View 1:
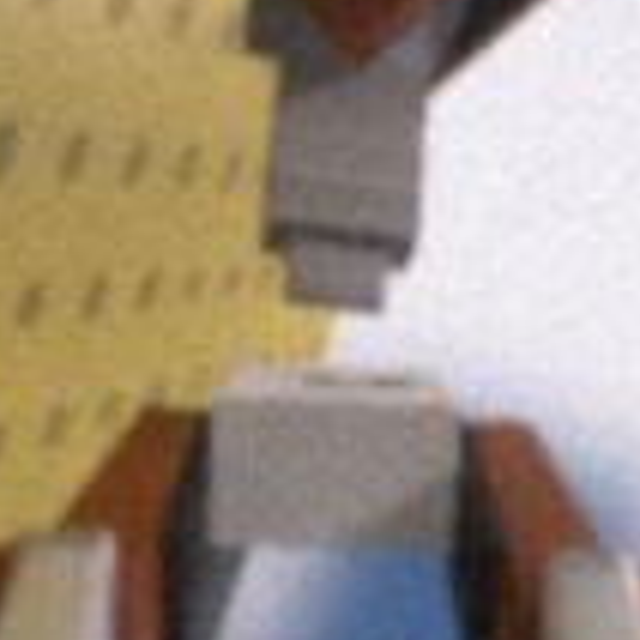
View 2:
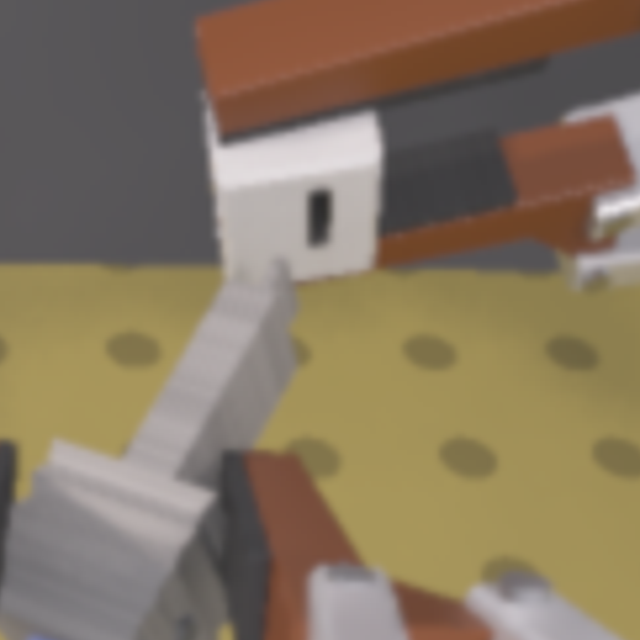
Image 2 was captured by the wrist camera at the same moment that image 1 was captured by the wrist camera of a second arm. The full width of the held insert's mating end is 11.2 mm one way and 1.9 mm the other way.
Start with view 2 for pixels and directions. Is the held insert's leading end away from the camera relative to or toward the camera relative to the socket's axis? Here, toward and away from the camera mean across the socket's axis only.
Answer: Away
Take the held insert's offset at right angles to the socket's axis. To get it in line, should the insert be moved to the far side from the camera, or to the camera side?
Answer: To the camera side, 2 mm.
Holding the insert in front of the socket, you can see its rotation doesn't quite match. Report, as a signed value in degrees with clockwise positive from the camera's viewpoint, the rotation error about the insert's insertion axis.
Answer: -9 degrees
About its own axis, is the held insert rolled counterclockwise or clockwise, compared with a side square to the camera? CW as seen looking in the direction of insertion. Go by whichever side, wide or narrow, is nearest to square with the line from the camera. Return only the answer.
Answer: Counterclockwise
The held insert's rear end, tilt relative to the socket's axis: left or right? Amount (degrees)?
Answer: Left, 33°
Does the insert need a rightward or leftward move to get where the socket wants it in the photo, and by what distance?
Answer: Rightward, 5 mm
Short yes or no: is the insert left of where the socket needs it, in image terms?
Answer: Yes
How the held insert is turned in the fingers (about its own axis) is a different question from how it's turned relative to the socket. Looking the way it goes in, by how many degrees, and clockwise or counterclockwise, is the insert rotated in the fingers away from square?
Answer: It's rotated 19° counterclockwise away from square.
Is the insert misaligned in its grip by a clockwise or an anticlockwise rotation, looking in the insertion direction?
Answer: Anticlockwise
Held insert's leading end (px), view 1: [334, 305]
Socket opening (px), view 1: [357, 381]
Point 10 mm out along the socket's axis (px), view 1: [362, 283]
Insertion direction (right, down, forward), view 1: [-0.04, 0.96, 0.27]
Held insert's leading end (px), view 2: [287, 282]
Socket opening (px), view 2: [318, 218]
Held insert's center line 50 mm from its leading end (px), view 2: [108, 598]
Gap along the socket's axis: 0.7 cm
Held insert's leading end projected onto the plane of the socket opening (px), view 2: [281, 237]
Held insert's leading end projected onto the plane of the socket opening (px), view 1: [331, 374]
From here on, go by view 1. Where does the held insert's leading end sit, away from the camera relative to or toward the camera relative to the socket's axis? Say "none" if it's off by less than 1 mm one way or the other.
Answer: Away
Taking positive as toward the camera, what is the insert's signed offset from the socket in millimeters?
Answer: -5 mm
